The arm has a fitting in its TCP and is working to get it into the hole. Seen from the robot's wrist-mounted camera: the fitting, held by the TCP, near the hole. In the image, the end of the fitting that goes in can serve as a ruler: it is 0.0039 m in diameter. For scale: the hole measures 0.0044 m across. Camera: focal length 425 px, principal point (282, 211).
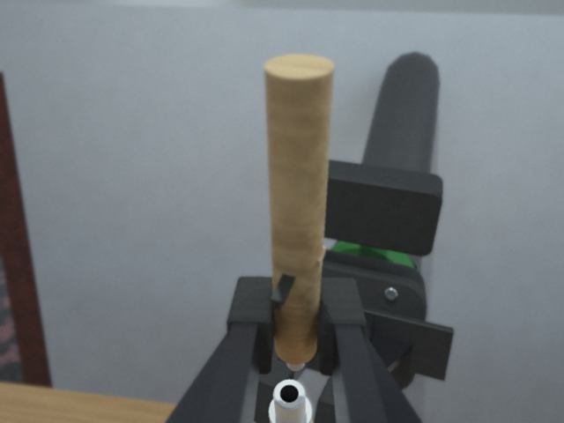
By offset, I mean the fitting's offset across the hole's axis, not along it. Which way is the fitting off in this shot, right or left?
It's off to the right.

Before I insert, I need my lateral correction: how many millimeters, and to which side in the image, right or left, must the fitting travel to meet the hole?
2 mm, left

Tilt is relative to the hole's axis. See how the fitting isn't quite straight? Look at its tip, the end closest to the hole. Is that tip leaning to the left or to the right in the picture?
Left

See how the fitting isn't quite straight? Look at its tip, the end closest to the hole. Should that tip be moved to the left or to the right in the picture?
Right

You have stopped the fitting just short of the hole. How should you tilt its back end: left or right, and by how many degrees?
Left, 2°
